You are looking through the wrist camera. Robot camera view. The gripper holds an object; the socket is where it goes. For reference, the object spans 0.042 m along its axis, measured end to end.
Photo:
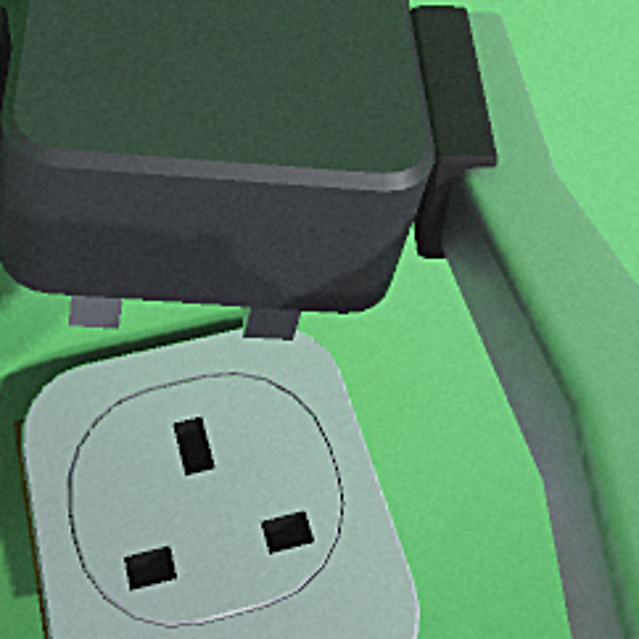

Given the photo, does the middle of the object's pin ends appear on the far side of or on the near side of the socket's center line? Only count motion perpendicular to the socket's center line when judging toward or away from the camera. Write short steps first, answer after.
Leading end at (182, 257), socket at (204, 490)
Gap along the axis ≈ 60.4 mm
Pushed straight in, it lands at (186, 469)
Its miss has a component of 21.1 px to the far side
Scale that way ≈ 6.19 px/mm
Offset = 21.1 / 6.19 = 3.4 mm
Answer: far side
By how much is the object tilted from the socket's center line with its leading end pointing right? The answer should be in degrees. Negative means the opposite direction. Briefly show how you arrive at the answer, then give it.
Leading end at (182, 257)
30 mm back along its center line: (208, 106)
If it were straight, that would be at (179, 111)
The difference has a component of 29.6 px right
At about 8.5 px/mm, that's 29.6 / 8.5 = 3.5 mm
Its rear end leans asin(3.5 / 30) = 7° that way, so its leading end points left
Answer: -7
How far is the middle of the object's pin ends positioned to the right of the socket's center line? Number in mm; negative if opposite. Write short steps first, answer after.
Leading end at (182, 257), socket at (204, 490)
Gap along the axis ≈ 60.4 mm
Pushed straight in, it lands at (186, 469)
Its miss has a component of 17.8 px left
Scale that way ≈ 6.18 px/mm
Offset = 17.8 / 6.18 = 2.9 mm
Answer: -2.9
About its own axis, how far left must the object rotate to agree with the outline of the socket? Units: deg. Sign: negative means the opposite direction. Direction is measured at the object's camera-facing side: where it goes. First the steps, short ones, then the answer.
Across its leading end, its midline runs from (75, 249) to (288, 264)
Matched to the socket, that would run from (76, 272) to (283, 242)
So it's rolled about 14° left
Answer: -14
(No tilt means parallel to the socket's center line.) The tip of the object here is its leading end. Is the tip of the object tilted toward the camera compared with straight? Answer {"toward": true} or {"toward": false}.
{"toward": true}
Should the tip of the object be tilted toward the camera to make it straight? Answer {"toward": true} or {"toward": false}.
{"toward": false}
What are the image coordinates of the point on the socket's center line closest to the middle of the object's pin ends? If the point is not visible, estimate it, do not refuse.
(204, 279)
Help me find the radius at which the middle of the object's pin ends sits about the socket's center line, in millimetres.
4.5 mm
